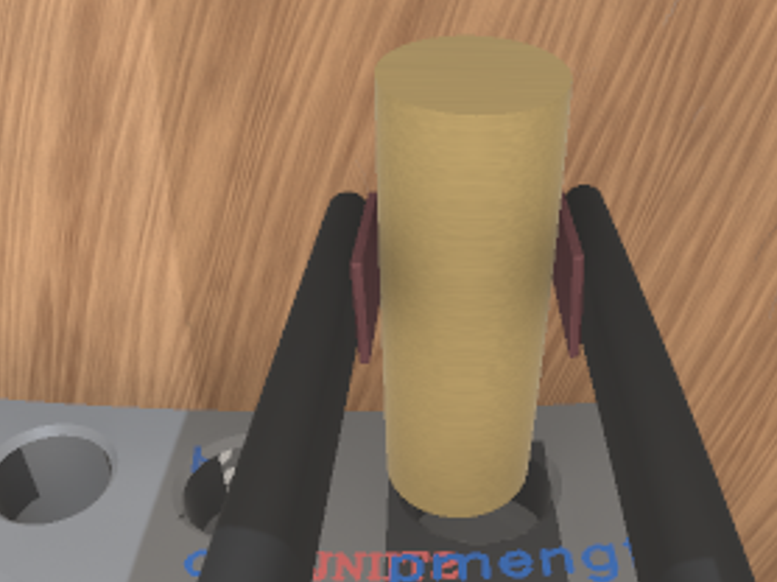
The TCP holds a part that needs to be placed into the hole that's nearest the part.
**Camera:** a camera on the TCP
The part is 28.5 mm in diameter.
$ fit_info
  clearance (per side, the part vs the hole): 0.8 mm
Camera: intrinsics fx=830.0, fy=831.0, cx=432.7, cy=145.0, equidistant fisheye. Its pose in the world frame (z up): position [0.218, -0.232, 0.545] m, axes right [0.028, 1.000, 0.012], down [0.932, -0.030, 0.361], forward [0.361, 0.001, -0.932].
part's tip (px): (457, 461)
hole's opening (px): (479, 483)
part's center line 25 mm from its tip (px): (461, 375)
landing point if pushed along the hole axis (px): (457, 482)
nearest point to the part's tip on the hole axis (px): (479, 462)
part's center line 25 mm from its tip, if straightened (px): (455, 363)
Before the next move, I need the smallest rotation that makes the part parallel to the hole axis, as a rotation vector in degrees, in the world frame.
[0, -7, 2]
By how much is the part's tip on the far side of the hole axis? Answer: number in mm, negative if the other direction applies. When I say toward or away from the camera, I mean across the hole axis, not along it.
0.4
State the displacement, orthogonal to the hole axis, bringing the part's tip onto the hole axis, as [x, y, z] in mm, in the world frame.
[0.0, 4.5, 0.6]
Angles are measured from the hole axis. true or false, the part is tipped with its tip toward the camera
false
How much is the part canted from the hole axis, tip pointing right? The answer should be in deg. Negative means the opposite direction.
-2
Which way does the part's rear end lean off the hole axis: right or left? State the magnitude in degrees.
2° right
